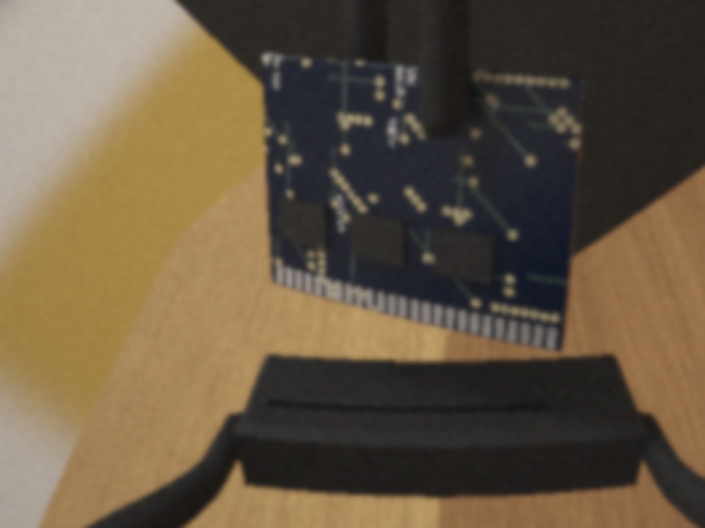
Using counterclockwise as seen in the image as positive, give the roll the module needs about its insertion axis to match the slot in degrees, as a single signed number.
24

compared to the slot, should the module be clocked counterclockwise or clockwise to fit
counterclockwise

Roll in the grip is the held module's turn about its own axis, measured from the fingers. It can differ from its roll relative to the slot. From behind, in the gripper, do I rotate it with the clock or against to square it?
with

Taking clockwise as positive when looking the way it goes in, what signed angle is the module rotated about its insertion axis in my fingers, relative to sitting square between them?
-28°

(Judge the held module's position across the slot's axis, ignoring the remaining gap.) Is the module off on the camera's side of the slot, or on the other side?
the camera's side

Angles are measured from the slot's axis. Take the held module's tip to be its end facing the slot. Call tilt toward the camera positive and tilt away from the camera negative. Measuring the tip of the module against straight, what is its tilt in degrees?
+3°

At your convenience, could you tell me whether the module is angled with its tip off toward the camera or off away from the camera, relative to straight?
Toward

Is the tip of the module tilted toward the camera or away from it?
toward
